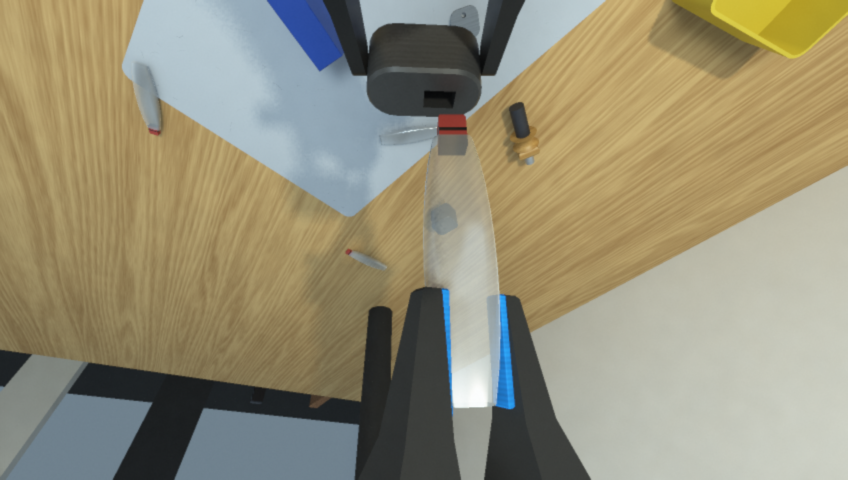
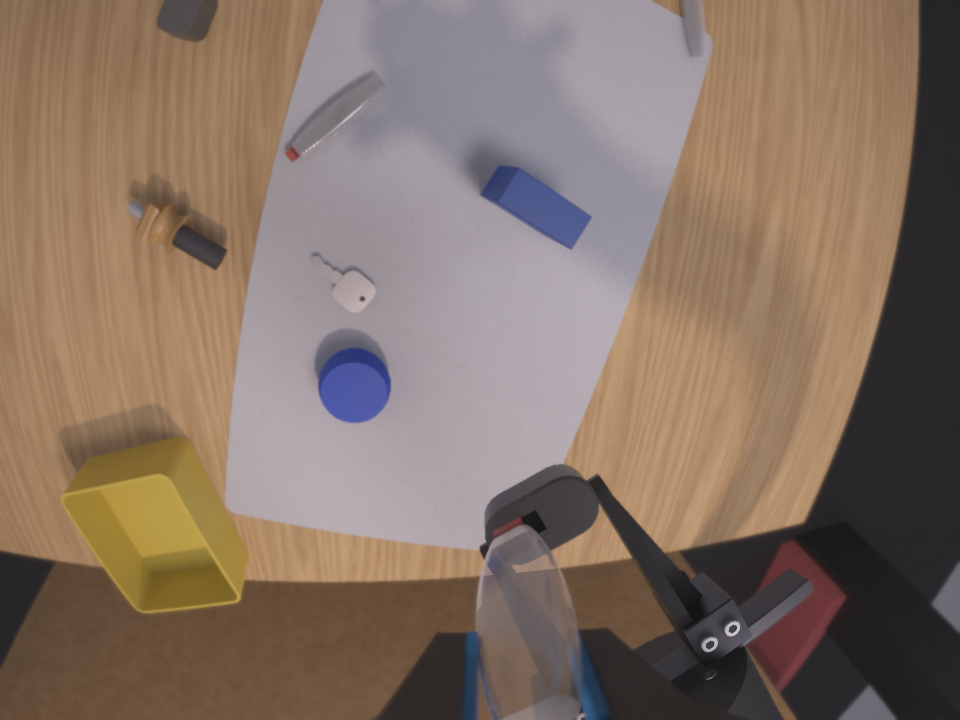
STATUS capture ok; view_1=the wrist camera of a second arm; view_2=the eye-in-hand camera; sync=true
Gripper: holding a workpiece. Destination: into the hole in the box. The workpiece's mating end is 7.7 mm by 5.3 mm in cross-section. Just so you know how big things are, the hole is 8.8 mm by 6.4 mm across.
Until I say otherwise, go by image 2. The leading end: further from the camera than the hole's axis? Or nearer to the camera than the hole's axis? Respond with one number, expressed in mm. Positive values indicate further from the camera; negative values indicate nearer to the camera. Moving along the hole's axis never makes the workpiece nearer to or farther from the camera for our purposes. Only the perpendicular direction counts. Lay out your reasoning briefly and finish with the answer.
Image 2: leading end at (511, 531), hole at (526, 527)
Image 1: leading end at (450, 120), hole at (439, 99)
Let g be the gap along the axis, d the offset away from image 2's camera, and s the offset to the right in image 2
s ≈ -4.1 mm
In image 2 it looks 0.0 mm out along the axis: 0.33 g + 0.94 d + 0.04 s = 0.0
In image 1 it looks 5.6 mm out along the axis: 0.73 g - 0.63 d - 0.26 s = 5.6
Solving: g = 4.9 mm, d = -1.5 mm
So: -1.5
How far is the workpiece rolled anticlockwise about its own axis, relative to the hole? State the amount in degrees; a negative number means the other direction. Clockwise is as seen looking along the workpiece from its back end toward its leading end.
1
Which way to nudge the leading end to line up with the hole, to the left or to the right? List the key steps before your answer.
Leading end at (511, 531), hole at (526, 527)
Gap along the axis ≈ 4.8 mm
Pushed straight in, it lands at (510, 525)
Its miss has a component of 15.6 px to the left
Scale that way ≈ 3.79 px/mm
Offset = 15.6 / 3.79 = 4.1 mm
So: right
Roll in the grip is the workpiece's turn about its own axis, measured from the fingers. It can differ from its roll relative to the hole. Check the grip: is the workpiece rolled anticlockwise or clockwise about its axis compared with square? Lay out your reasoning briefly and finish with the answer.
Across its leading end, its midline runs from (499, 537) to (523, 525)
Square in the fingers, that would run from (498, 531) to (524, 531)
So it's rolled about 31° anticlockwise
So: anticlockwise
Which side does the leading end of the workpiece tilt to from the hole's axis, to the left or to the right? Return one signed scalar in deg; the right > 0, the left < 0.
1
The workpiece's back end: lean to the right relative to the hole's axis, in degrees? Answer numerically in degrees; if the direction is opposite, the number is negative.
-1
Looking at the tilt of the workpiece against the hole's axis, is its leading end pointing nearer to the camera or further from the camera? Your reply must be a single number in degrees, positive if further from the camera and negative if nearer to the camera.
-1
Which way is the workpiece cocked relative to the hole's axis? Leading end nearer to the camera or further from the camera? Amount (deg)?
1 deg nearer
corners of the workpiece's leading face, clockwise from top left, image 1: (439, 114), (463, 114), (461, 126), (438, 126)
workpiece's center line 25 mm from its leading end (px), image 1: (455, 198)
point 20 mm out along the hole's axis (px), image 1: (440, 161)
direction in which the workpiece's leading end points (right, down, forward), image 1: [-0.02, -0.95, 0.33]
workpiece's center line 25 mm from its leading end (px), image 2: (517, 571)
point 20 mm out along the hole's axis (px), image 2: (534, 554)
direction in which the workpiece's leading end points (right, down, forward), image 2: [0.01, -0.02, 1.00]
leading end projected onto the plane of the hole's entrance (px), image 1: (450, 106)
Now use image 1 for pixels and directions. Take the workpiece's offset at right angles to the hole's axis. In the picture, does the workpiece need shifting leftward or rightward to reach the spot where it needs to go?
It needs shifting leftward.
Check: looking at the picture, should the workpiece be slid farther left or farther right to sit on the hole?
Farther left
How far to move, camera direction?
3.1 mm toward the camera.
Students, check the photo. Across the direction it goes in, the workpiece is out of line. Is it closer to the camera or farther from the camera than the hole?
Farther
